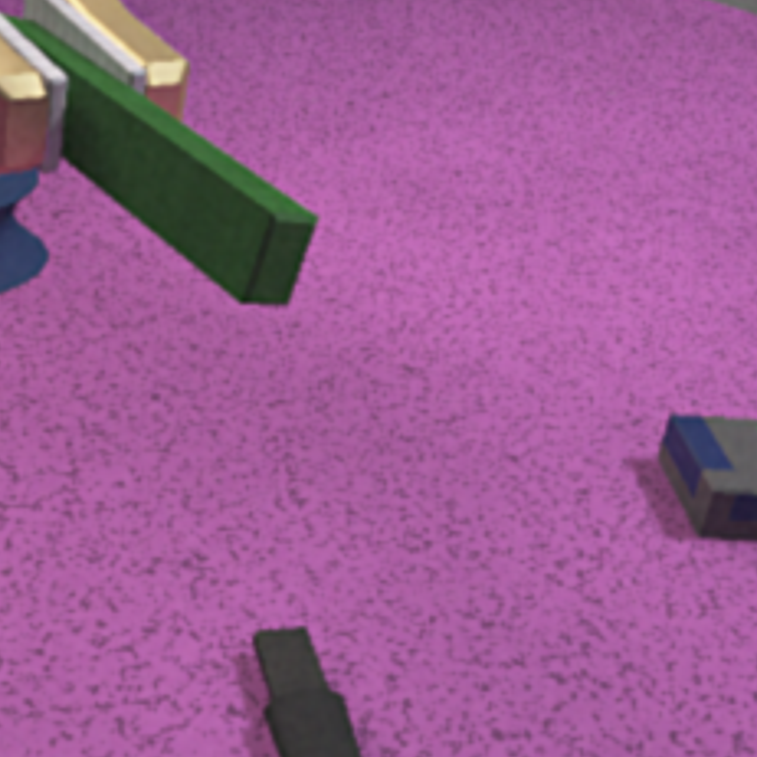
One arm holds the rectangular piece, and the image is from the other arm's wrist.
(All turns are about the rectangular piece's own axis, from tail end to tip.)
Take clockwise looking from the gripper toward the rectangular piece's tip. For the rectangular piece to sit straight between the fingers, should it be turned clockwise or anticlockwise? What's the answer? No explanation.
clockwise
